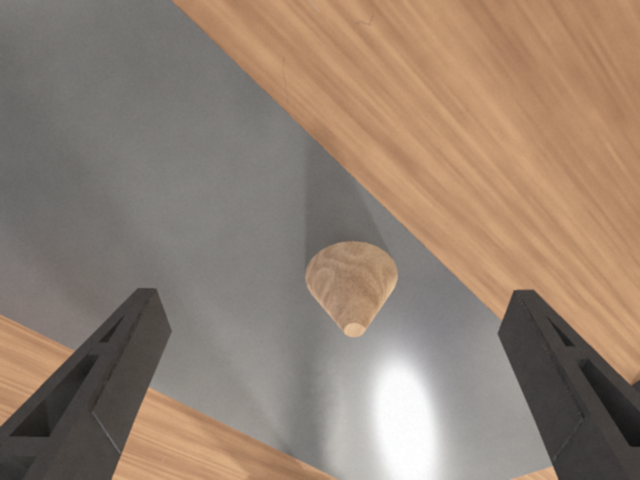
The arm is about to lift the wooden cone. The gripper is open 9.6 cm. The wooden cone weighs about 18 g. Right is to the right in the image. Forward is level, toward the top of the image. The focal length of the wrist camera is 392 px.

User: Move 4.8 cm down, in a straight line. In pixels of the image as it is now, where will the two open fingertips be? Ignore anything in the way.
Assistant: (207, 218) and (460, 217)

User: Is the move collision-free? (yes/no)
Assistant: yes
